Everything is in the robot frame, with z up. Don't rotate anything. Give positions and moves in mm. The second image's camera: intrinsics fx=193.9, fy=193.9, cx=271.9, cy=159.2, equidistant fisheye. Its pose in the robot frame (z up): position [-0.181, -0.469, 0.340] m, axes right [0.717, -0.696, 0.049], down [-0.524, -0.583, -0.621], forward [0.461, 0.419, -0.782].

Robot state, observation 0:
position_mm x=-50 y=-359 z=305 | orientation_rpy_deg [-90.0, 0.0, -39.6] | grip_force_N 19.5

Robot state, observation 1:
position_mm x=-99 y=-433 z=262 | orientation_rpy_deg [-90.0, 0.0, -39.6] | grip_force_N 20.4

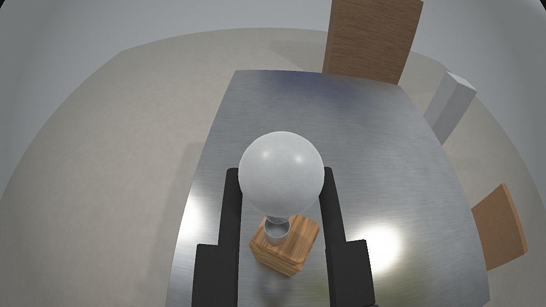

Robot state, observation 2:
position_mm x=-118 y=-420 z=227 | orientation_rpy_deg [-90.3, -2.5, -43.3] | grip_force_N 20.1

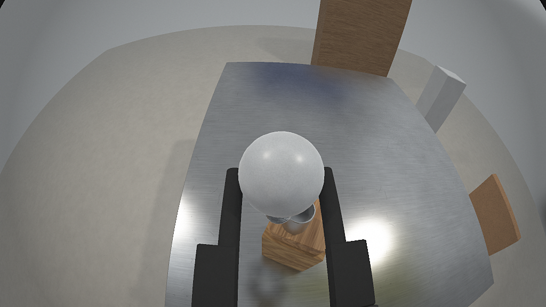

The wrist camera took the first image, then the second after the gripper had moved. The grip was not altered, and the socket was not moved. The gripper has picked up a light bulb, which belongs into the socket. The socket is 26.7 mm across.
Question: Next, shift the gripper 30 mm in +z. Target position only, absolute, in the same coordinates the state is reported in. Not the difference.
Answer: x=-118 y=-420 z=257

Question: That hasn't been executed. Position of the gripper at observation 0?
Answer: x=-50 y=-359 z=305
